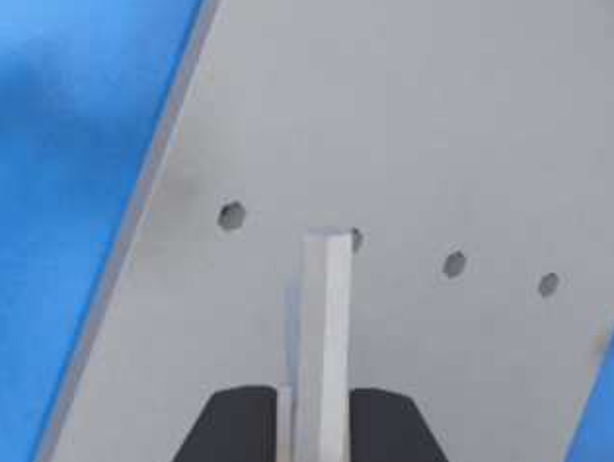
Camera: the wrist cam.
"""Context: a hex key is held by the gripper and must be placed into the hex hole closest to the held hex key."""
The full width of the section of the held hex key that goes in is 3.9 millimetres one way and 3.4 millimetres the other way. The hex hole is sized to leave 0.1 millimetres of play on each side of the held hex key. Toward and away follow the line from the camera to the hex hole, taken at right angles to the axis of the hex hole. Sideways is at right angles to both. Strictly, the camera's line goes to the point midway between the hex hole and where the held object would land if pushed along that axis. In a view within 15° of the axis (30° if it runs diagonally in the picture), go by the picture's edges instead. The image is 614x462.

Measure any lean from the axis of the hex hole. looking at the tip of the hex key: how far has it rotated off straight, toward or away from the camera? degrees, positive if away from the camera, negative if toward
+29°
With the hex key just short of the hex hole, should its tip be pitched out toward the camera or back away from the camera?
Out toward the camera
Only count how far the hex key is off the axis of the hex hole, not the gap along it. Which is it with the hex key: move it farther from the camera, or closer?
Move it farther from the camera, 2.0 mm.
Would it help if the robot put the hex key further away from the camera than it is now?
Yes
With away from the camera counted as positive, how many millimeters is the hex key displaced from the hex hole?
-2.0 mm
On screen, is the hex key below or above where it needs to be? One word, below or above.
below
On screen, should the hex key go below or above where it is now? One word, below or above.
above
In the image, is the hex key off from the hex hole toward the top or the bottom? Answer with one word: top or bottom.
bottom
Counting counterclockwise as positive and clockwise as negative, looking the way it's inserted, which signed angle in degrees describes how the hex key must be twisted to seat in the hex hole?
-18°
